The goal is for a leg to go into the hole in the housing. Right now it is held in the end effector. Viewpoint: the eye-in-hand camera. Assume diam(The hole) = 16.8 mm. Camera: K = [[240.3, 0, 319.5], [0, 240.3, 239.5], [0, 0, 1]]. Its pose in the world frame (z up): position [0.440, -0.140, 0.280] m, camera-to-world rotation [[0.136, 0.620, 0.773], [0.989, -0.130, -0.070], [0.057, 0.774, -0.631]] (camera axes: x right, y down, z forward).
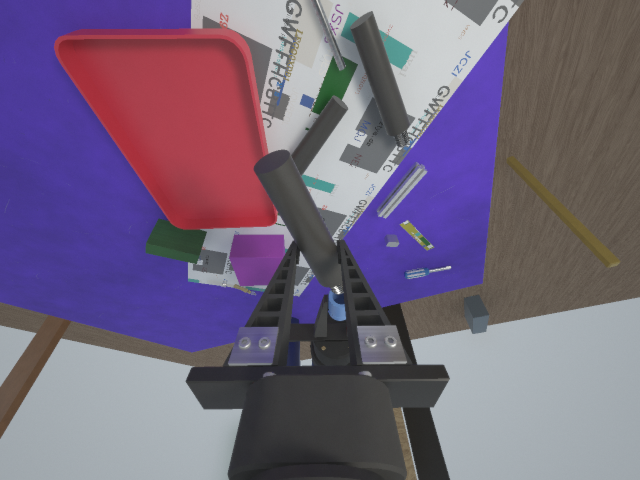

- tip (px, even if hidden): (339, 286)
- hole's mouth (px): (341, 295)
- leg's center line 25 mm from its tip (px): (331, 271)
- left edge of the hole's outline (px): (332, 294)
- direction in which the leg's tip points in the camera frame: [0.33, 0.64, 0.70]
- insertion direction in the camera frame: [0.01, 0.63, 0.78]
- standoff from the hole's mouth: 0.016 m
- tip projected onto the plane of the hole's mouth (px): (338, 294)
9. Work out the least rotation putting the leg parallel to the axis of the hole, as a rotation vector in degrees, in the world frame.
[0, 4, -18]
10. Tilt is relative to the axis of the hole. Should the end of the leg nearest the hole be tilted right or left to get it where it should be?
left
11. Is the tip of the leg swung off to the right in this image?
Yes.
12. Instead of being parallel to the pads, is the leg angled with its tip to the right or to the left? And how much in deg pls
18° right
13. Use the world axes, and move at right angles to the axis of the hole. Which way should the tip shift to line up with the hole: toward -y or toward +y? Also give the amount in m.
0.002 m +y
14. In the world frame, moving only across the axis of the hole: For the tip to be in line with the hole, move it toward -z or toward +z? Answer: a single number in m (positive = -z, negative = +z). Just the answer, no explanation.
-0.001
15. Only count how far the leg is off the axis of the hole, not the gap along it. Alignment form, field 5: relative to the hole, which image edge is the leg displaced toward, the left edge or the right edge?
Left edge
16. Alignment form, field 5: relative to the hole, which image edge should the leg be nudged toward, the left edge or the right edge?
Right edge
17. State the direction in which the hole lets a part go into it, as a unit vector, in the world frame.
[0.99, -0.12, -0.01]
